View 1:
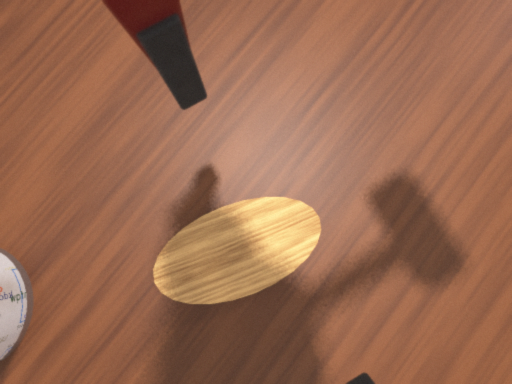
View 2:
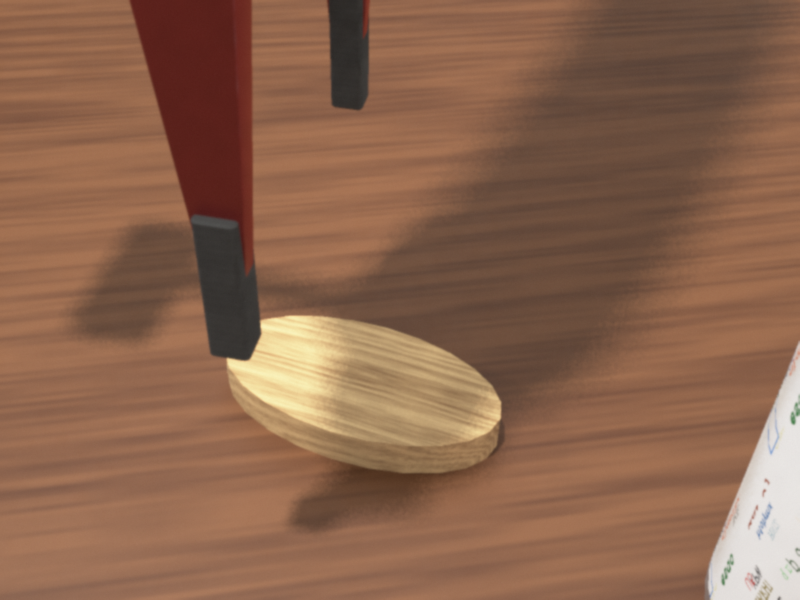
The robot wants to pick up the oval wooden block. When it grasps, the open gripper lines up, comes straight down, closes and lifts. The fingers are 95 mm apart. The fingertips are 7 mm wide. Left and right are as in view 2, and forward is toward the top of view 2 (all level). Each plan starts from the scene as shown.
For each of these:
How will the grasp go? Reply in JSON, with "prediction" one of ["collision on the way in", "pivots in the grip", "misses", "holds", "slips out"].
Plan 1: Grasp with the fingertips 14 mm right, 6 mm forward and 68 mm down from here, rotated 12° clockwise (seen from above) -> {"prediction": "holds"}
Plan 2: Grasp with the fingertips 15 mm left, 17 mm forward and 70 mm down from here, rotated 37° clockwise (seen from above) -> {"prediction": "slips out"}
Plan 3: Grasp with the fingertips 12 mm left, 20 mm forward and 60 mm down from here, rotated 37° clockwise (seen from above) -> {"prediction": "misses"}
